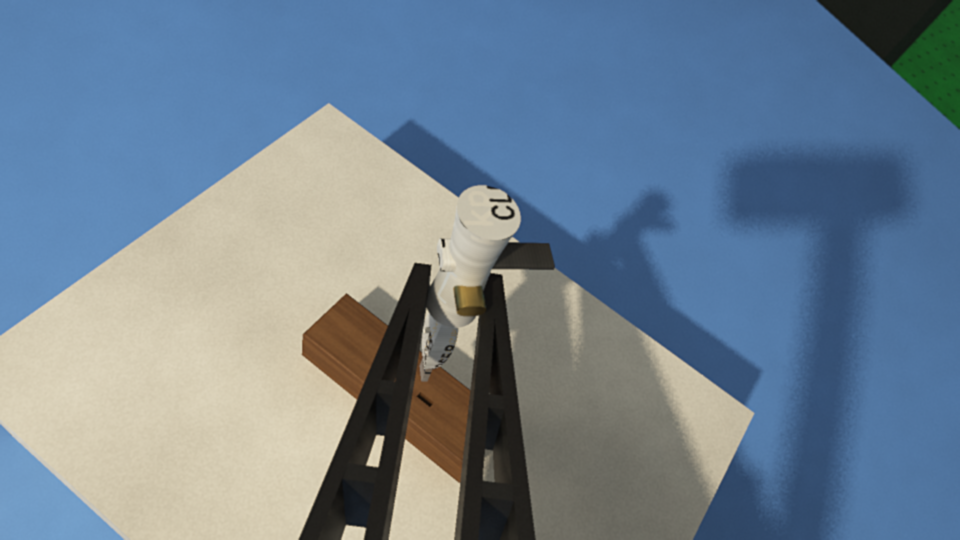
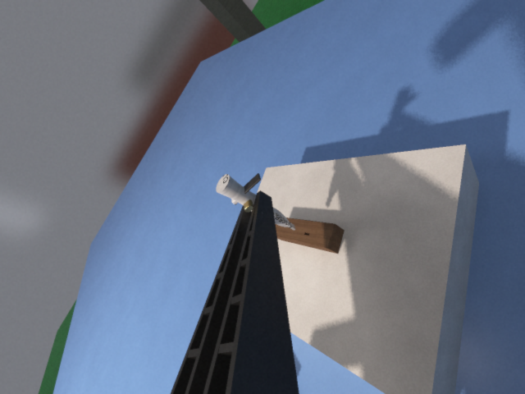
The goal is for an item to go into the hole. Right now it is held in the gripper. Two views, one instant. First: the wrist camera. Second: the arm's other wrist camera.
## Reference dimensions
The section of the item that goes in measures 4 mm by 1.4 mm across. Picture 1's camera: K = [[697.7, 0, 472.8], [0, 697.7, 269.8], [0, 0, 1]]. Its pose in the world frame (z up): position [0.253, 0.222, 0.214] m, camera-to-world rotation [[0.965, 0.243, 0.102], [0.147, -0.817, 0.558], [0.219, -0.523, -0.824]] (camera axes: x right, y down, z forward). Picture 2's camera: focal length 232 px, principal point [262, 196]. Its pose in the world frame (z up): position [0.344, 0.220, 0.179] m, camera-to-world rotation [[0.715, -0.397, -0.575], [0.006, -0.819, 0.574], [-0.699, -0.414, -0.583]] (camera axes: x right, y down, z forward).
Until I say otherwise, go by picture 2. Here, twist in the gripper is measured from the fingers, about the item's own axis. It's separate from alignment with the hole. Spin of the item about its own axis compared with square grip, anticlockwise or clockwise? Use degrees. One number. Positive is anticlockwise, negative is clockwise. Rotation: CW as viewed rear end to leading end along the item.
+14
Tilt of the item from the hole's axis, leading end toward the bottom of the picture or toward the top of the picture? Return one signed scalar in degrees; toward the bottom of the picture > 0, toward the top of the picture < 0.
+2
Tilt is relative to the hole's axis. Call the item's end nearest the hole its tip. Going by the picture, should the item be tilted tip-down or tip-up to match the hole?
tip-up
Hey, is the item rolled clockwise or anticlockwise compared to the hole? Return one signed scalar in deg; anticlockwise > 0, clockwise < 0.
-46
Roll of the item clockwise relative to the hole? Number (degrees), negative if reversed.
+46
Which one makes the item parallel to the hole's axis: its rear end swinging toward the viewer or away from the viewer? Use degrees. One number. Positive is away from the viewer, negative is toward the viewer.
-1
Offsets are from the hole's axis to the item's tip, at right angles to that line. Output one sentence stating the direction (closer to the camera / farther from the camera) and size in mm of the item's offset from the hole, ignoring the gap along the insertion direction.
The item is 3 mm farther from the camera.
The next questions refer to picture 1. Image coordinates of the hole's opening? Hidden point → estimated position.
[425, 399]
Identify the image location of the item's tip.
[423, 373]
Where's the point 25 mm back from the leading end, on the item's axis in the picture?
[445, 319]
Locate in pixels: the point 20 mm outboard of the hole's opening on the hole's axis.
[440, 365]
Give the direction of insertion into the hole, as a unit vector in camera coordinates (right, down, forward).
[-0.22, 0.52, 0.82]
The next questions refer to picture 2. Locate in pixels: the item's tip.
[294, 227]
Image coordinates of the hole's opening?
[307, 233]
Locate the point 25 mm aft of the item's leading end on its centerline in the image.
[268, 211]
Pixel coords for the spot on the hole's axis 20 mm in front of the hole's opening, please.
[288, 223]
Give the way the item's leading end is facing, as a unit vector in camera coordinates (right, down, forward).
[0.69, 0.46, 0.56]
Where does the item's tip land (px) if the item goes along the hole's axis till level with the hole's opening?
[303, 232]
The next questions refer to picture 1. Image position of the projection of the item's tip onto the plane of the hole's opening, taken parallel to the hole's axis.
[416, 391]
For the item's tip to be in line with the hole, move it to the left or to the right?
Right
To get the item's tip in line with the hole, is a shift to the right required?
Yes
